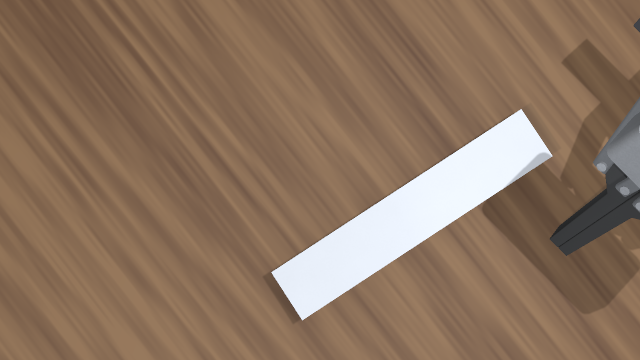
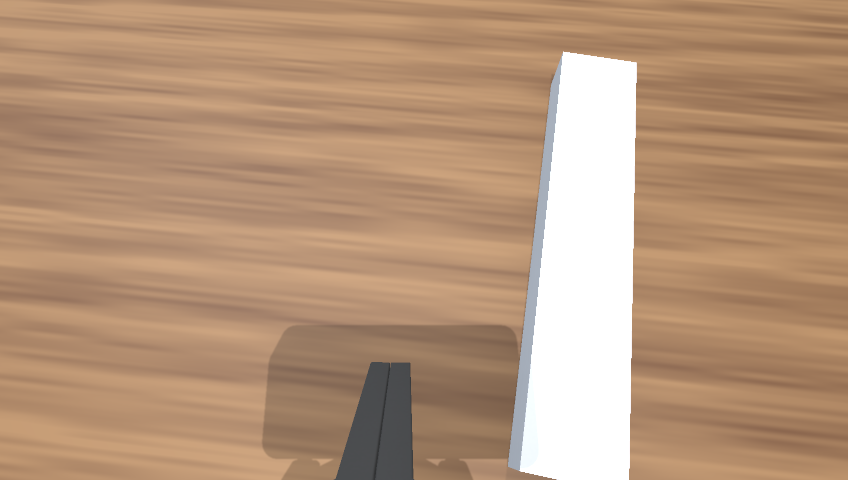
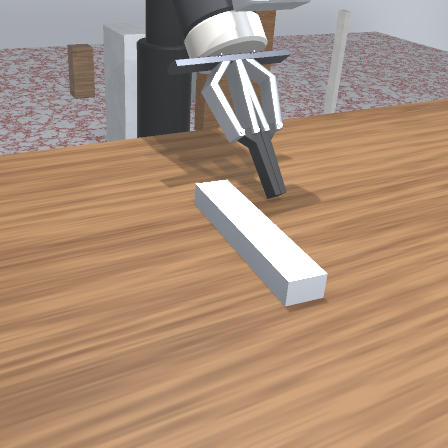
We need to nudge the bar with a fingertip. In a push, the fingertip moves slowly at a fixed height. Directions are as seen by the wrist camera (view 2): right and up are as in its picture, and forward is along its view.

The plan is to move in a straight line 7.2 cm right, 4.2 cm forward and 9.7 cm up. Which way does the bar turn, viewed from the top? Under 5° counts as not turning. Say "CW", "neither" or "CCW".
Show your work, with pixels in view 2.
The push goes from (390, 380) to (577, 105).
In view 2, it goes mostly up.
The center of mass is at (580, 239). Projected to the push's height, it's at (577, 243).
The push's line passes left of the center of mass.
Pushing up, left of the center of mass, turns it clockwise.
Answer: CW
